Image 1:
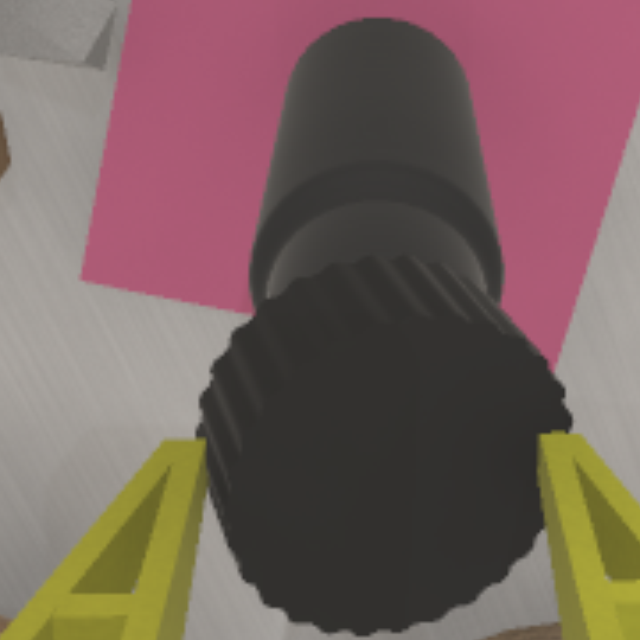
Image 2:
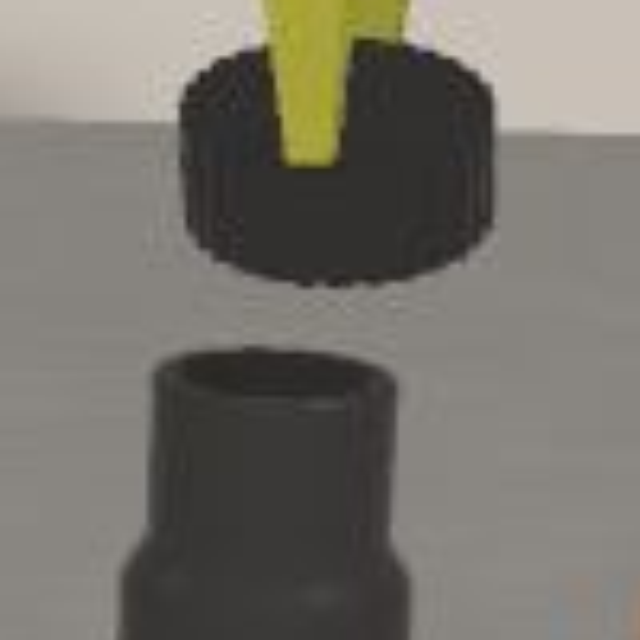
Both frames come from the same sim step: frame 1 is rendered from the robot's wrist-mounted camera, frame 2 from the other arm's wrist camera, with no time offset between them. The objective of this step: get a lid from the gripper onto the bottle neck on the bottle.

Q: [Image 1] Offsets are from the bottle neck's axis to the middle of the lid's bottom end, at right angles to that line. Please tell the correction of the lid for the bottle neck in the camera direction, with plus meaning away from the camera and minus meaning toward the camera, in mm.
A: +5.5 mm
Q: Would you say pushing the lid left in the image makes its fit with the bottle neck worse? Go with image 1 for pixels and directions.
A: Yes
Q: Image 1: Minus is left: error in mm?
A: -1.1 mm
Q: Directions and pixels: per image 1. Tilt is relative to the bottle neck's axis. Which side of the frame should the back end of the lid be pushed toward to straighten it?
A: Left
